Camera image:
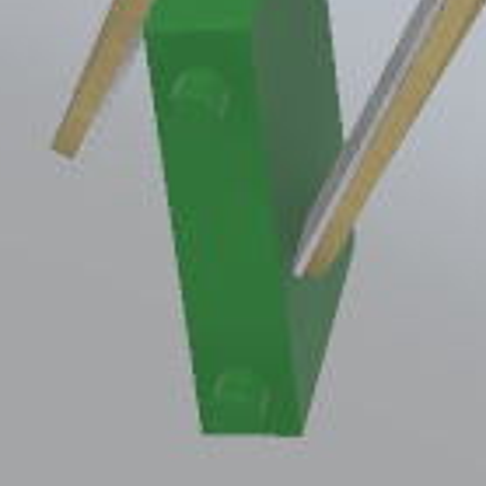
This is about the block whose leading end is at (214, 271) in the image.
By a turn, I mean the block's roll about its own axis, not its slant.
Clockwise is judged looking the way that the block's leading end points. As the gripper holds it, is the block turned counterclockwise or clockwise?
clockwise
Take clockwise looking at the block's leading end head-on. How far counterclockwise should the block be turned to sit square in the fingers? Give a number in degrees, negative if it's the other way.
-32
